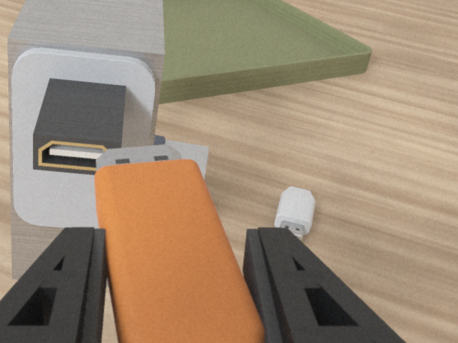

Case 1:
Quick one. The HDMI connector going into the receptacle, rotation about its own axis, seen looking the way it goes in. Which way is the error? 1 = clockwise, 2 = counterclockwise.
2
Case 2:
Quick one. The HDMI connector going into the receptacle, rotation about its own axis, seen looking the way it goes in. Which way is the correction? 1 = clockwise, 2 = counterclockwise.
1
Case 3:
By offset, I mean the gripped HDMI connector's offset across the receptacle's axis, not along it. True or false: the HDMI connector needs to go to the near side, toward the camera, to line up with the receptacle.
False
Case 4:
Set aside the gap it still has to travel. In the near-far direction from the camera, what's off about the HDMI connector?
It's too near the camera.
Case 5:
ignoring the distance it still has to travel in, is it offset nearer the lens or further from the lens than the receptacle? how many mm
nearer the lens, 15.0 mm
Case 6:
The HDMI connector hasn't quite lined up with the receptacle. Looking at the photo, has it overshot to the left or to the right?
It has overshot to the right.
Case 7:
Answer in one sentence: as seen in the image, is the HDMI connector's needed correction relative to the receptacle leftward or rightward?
Its needed correction is leftward.
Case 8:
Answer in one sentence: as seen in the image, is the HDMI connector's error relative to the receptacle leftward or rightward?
Its error is rightward.
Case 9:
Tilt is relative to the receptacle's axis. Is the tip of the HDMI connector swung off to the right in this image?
No.
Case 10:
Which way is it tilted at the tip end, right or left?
left
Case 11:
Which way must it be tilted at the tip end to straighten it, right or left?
right
